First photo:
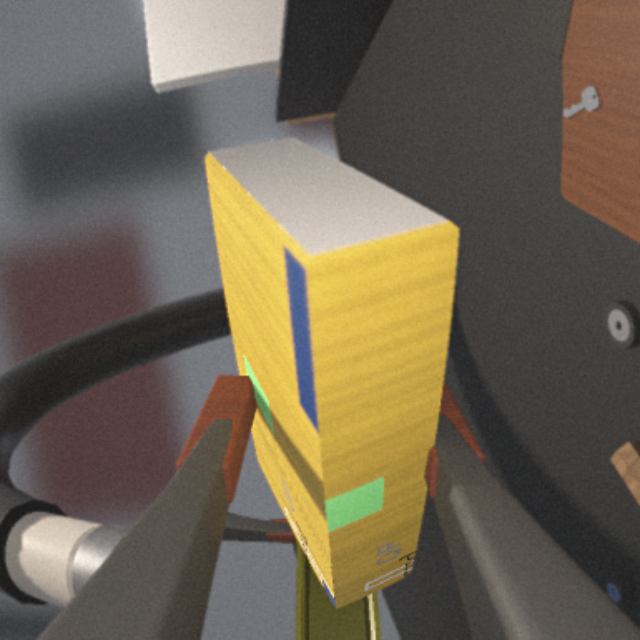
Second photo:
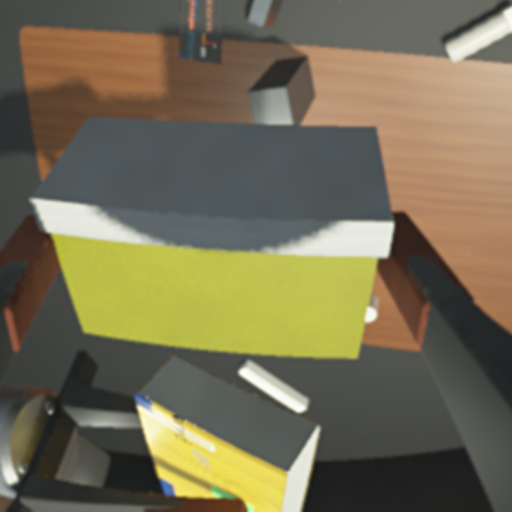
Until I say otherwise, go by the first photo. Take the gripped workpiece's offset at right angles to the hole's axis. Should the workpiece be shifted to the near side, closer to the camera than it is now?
No
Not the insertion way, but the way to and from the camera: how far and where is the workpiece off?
2.2 mm too close to the camera
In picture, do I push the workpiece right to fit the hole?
Yes
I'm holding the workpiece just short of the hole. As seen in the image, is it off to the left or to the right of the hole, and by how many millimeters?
To the left, 2.3 mm
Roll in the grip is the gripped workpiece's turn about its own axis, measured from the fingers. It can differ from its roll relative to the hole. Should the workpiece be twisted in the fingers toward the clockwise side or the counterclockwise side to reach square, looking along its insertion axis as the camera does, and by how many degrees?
the clockwise side, 24 degrees
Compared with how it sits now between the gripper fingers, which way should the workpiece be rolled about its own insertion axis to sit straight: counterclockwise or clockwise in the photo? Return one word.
clockwise
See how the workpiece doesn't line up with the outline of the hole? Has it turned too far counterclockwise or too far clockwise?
counterclockwise
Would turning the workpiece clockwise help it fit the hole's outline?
Yes.
